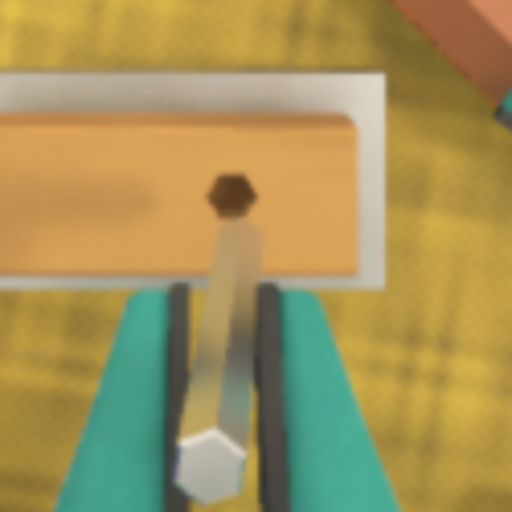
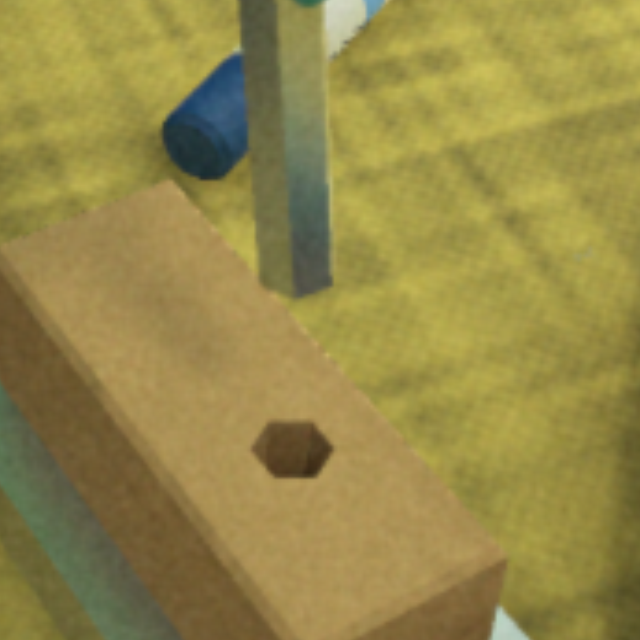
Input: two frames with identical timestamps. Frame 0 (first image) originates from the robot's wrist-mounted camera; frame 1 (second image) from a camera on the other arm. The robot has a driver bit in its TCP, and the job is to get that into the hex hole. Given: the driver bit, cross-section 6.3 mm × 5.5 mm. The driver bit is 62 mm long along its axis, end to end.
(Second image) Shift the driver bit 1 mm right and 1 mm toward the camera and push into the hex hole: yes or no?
No. That move goes the wrong way. Swing the driver bit's back end 6° right, pivoting on its tip. Turn it 21° clockwise, as seen from its back end. Shift the driver bit 1 mm right and 1 mm away from the camera. Then push it straight in.
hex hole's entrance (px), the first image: (231, 196)
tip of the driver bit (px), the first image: (240, 240)
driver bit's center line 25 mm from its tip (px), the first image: (230, 309)
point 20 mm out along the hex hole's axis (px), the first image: (235, 226)
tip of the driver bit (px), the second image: (297, 274)
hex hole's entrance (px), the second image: (292, 448)
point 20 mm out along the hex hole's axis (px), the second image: (307, 280)
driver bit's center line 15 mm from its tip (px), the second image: (288, 121)
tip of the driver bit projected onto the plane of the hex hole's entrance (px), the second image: (282, 459)
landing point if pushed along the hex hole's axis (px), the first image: (235, 207)
